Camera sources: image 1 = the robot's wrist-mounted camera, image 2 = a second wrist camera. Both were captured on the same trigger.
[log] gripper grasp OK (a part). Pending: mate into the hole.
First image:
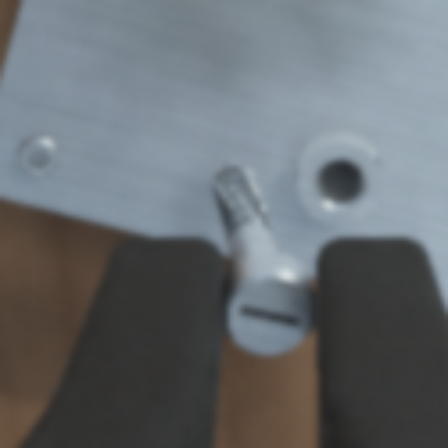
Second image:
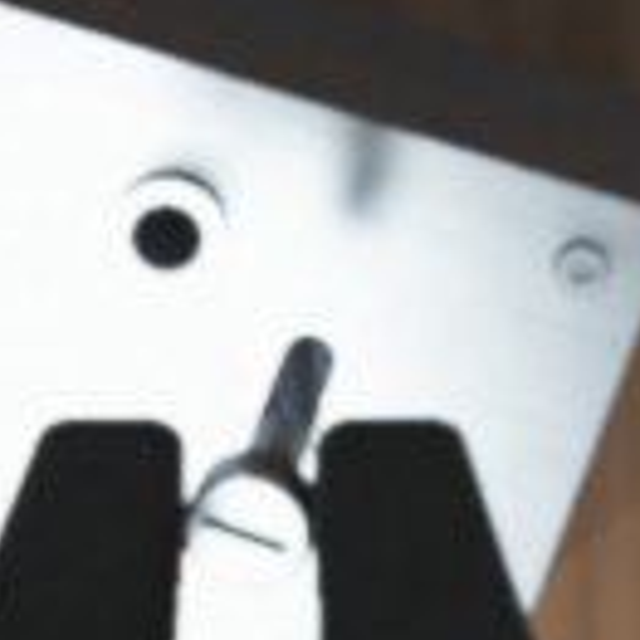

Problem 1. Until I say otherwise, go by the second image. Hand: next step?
Tilt the part's back end 5.7° right, pivoting on its tip. Move the part 11.1 mm left and 2.8 mm closer to the camera. Then push it straight in.
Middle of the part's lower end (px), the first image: [233, 181]
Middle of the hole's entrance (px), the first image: [340, 183]
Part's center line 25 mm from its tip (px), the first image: [270, 311]
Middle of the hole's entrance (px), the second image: [166, 238]
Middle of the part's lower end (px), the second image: [309, 357]
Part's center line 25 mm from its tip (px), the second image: [248, 528]
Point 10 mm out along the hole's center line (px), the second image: [152, 292]
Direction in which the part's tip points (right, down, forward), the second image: [0.15, -0.31, 0.94]
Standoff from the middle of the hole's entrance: 9.6 mm
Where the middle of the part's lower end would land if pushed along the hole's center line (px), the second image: [315, 303]
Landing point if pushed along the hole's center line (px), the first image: [232, 141]

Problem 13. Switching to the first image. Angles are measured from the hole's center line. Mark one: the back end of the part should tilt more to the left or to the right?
left

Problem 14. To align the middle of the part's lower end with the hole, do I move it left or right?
Right

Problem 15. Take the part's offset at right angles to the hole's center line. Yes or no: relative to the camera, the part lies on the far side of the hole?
No

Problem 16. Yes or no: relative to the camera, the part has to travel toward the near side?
No
